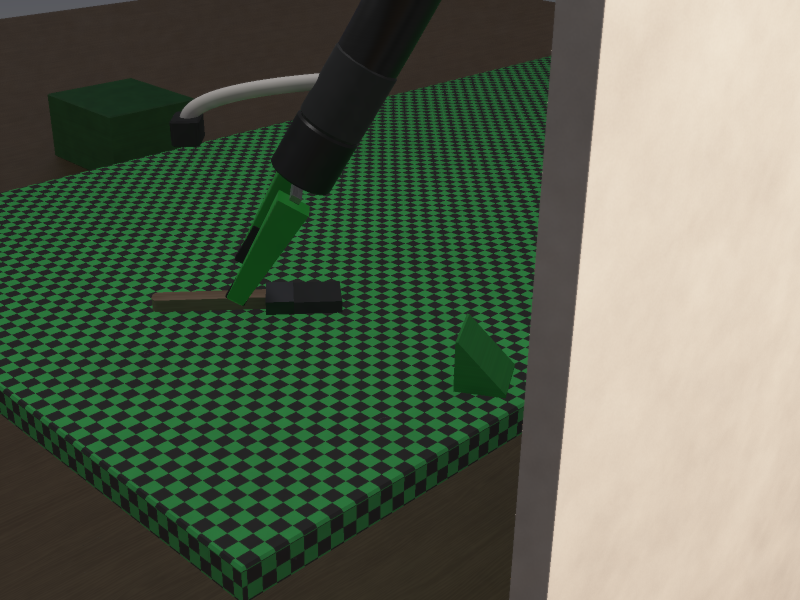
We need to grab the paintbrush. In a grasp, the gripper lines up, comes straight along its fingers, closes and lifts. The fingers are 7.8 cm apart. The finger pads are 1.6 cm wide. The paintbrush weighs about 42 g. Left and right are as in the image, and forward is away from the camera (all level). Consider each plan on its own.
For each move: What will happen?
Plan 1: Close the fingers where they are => The fingers miss it, and close on air.
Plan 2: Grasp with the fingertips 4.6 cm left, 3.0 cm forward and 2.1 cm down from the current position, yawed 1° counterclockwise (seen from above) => A finger hits the paintbrush on the way in.
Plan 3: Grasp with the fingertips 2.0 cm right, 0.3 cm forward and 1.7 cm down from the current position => It's held firmly, and lifts cleanly.
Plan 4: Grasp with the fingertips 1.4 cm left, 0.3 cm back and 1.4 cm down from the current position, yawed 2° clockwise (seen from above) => It's held firmly, and lifts cleanly.
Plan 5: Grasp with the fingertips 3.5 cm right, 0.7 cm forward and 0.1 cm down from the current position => The fingers miss it, and close on air.
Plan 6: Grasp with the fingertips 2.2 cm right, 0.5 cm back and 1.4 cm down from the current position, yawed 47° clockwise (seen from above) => A finger hits the paintbrush on the way in.
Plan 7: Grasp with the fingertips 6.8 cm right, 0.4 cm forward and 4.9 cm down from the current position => A finger hits the table on the way in.
